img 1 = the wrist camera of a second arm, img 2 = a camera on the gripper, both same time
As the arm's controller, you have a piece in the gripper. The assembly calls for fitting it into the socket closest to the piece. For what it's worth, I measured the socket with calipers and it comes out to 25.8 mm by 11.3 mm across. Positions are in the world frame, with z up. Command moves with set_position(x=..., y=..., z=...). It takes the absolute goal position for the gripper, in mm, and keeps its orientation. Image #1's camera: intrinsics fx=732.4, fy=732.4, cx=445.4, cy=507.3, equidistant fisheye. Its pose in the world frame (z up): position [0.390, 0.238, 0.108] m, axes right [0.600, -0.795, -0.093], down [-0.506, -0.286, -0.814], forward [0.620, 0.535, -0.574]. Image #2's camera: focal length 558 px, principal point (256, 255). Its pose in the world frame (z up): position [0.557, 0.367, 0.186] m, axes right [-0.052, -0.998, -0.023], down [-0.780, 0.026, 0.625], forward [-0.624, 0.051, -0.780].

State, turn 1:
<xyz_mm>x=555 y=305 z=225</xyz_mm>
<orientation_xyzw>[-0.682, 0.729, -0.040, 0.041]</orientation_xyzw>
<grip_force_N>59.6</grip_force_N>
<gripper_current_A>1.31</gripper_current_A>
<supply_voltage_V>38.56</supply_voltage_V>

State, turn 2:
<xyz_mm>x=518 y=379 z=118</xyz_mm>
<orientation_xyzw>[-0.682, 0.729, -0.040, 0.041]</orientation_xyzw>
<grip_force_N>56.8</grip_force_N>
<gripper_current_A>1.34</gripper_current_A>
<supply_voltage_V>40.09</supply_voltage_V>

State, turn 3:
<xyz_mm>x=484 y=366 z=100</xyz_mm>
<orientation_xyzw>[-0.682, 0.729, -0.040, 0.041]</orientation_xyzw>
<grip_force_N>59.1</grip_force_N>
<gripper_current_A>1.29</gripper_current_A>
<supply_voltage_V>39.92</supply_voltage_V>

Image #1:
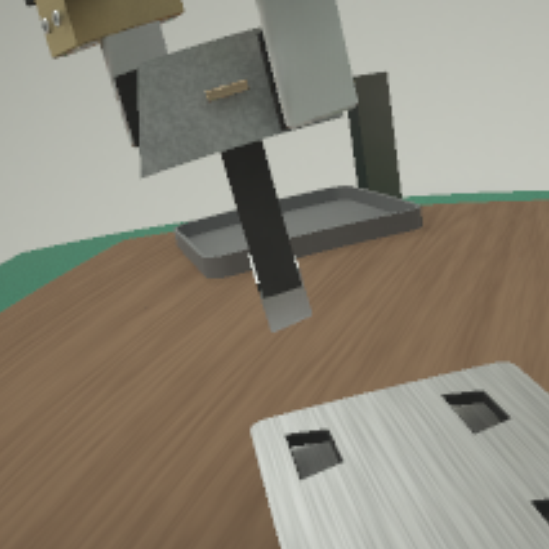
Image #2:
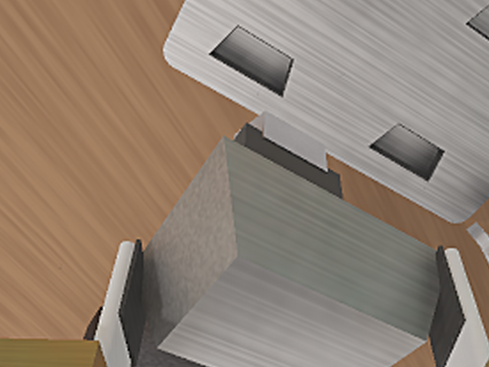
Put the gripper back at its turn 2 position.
set_position(x=518, y=379, z=118)

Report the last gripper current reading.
1.29 A
